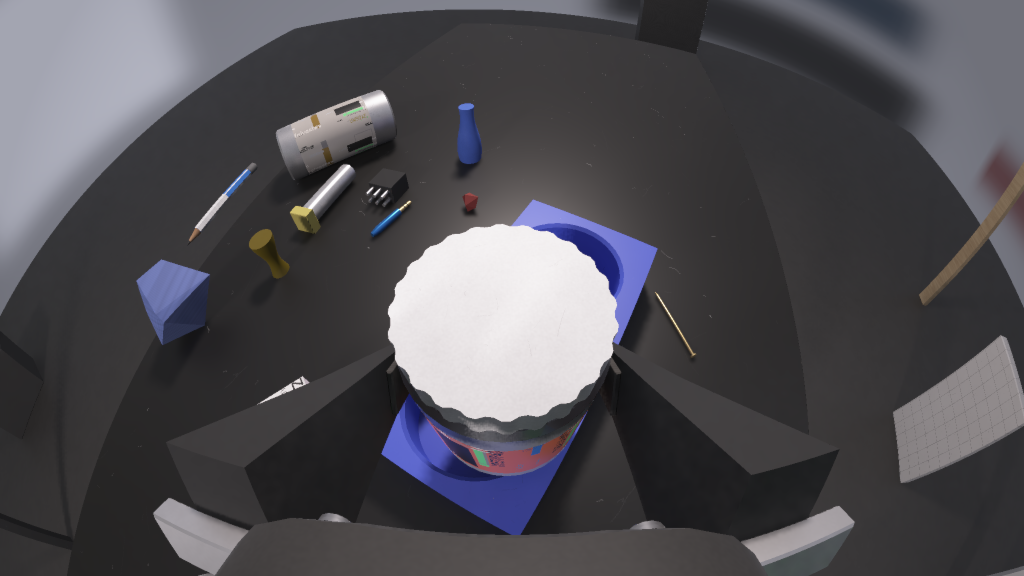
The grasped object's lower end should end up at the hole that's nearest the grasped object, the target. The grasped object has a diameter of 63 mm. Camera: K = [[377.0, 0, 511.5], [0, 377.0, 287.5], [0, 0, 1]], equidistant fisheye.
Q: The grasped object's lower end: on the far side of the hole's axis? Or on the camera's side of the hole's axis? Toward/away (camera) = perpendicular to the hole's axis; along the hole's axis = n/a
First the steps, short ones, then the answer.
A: Lower end at [506, 407], hole at [475, 404]
Gap along the axis ≈ 7.0 mm
Pushed straight in, it lands at [506, 411]
Its miss has a component of 11.7 px towards the camera
Scale that way ≈ 2.02 px/mm
Offset = 11.7 / 2.02 = 5.8 mm
Answer: camera's side
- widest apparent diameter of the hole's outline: 145 px
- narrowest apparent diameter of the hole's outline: 135 px
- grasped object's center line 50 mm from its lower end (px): [504, 359]
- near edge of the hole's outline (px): [486, 476]
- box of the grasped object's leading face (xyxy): [440, 349, 572, 471]
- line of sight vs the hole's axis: 19°
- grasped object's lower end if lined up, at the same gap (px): [473, 399]
